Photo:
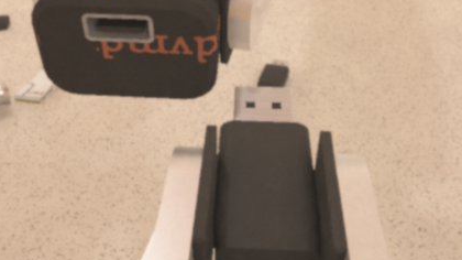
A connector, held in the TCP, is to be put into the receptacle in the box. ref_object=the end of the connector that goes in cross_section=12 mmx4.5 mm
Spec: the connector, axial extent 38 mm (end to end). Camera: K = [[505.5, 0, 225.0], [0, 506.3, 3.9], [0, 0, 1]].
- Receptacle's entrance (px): (118, 28)
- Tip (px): (262, 94)
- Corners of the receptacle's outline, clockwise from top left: (85, 16), (148, 19), (150, 39), (89, 37)
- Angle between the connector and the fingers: 1.4 degrees
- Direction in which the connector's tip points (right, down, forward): [0.04, -0.55, 0.83]
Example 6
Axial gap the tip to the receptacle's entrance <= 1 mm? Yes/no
Yes
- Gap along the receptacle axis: 0 mm
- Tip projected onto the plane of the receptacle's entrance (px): (262, 93)
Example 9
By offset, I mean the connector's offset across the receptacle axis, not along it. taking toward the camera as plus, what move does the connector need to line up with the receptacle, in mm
+11 mm
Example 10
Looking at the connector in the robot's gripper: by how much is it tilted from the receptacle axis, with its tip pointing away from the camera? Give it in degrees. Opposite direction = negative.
0.5
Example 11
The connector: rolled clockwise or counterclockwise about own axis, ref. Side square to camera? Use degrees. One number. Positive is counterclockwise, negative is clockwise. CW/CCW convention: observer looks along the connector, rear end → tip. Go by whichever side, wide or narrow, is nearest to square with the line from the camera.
-3.6
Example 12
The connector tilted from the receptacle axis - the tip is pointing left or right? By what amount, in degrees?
0.9 degrees left
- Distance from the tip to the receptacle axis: 34 mm
